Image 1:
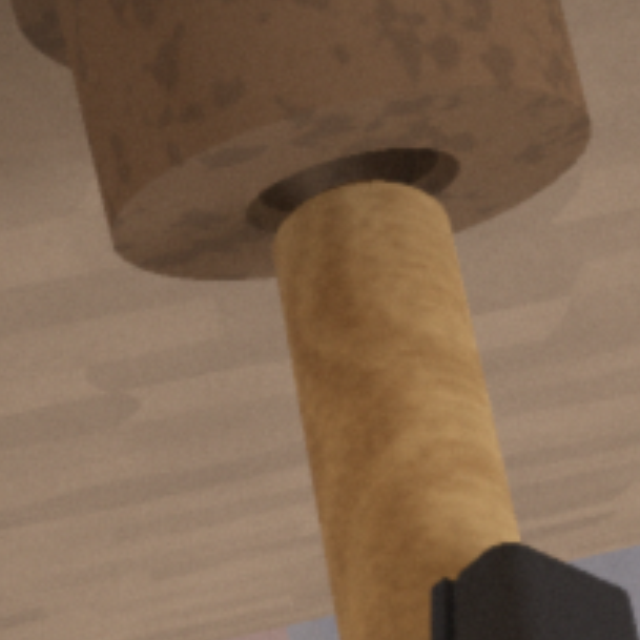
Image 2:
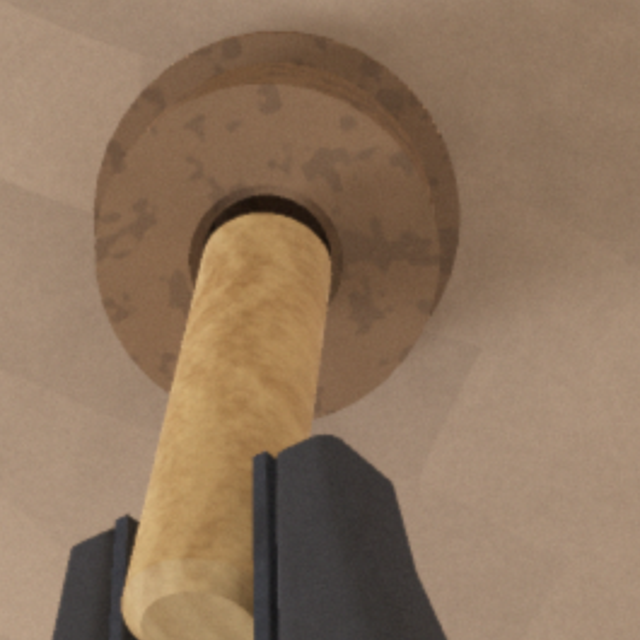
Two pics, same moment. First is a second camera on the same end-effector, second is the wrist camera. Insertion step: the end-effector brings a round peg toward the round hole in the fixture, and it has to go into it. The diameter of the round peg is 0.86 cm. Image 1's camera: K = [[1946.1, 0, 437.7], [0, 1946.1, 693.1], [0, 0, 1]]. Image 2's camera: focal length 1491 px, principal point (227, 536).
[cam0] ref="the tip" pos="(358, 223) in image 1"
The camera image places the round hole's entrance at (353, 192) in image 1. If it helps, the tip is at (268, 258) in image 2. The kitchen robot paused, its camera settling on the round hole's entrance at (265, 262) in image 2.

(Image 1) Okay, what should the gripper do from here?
Swing the round peg's tail end 21.7° away from the camera, pivoting on its tip. Move the round peg 0.7 mm towards the camera. Then slide it straight in.
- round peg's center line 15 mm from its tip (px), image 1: (410, 488)
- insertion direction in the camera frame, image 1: [-0.23, -0.97, 0.06]
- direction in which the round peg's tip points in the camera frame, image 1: [-0.17, -0.89, 0.42]
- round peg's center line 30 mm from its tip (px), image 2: (207, 591)
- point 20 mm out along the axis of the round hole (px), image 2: (243, 349)
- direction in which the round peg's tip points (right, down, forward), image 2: [0.13, -0.71, 0.69]
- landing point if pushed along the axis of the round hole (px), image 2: (269, 253)
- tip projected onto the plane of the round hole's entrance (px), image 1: (351, 197)
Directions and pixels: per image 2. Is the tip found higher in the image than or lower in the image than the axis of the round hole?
higher
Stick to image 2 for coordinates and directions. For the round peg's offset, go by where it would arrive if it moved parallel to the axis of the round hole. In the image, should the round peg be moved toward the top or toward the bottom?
Bottom
